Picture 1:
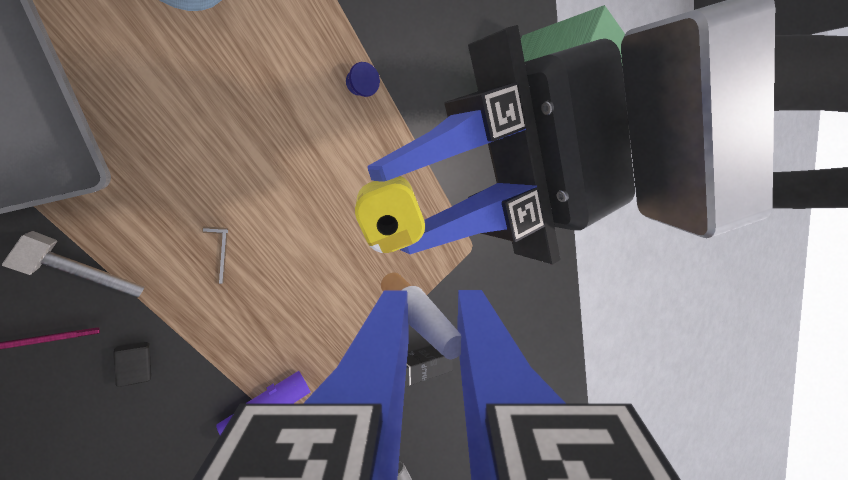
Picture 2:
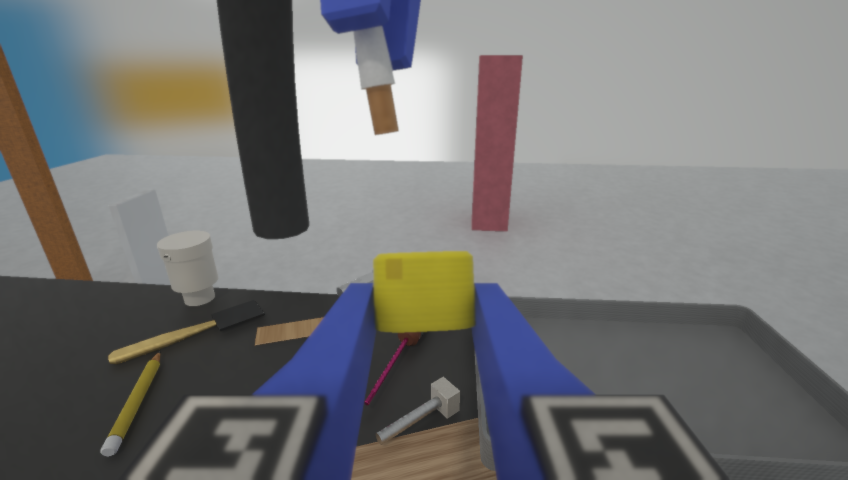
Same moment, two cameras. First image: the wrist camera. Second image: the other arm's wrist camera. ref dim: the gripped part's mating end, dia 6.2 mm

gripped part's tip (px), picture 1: (391, 282)
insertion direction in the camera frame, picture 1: [-0.11, -0.35, 0.93]
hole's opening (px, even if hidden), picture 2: (416, 253)
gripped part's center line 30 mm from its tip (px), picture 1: (451, 344)
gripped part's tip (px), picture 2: (386, 133)

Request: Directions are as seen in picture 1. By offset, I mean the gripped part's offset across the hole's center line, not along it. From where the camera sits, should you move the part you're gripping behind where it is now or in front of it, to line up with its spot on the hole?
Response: In front

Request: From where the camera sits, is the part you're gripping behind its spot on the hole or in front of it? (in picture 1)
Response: Behind
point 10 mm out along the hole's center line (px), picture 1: (388, 235)
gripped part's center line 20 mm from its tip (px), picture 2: (370, 43)
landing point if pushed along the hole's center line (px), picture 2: (390, 254)
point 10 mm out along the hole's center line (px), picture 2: (415, 210)

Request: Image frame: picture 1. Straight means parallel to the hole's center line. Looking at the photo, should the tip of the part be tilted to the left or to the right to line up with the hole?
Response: To the right.

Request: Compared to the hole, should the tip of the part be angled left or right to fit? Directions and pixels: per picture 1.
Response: Right.
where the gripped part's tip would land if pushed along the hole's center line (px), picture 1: (388, 243)

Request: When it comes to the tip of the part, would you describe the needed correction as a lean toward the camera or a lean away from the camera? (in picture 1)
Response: Away

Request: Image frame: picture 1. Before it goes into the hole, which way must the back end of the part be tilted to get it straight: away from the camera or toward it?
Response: The back end must be tilted 2.7° toward the camera.
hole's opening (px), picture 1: (387, 225)

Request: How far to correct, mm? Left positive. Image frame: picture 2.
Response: -6.1 mm
